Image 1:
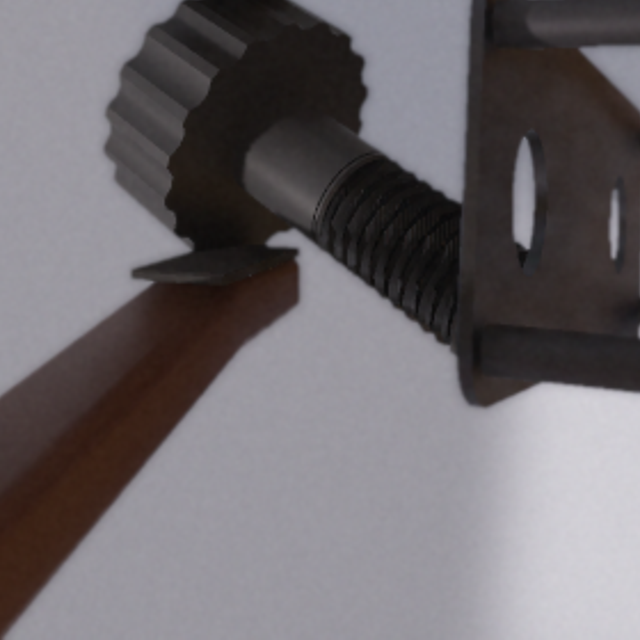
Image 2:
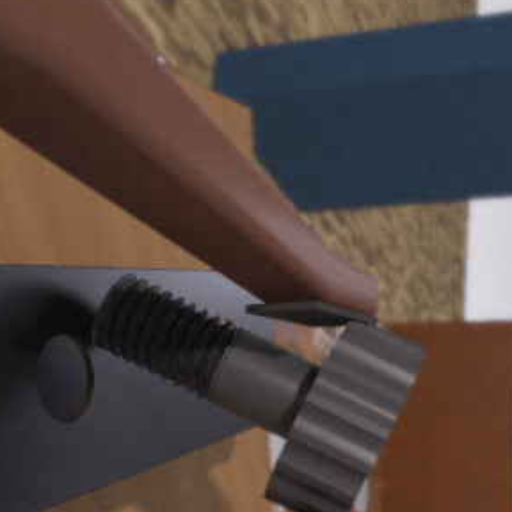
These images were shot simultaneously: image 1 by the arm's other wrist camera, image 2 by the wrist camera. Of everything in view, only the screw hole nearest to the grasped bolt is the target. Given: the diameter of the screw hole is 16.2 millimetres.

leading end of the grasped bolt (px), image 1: (498, 306)
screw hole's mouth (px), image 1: (517, 201)
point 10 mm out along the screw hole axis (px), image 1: (430, 198)
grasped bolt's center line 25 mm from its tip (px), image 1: (353, 201)
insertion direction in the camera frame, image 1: [0.90, 0.00, -0.44]
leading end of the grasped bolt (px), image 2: (112, 309)
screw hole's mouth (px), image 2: (66, 379)
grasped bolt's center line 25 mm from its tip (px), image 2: (231, 367)
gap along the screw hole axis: 4 mm
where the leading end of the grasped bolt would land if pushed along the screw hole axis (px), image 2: (93, 309)
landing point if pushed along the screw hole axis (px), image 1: (533, 309)

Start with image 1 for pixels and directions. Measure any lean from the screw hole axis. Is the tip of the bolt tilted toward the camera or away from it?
toward

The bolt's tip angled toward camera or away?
toward

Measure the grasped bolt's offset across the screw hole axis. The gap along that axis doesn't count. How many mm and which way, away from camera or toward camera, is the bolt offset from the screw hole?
10 mm away from the camera.

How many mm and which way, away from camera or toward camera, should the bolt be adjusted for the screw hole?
10 mm toward the camera.

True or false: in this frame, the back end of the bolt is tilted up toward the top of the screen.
True

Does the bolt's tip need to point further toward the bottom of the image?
No
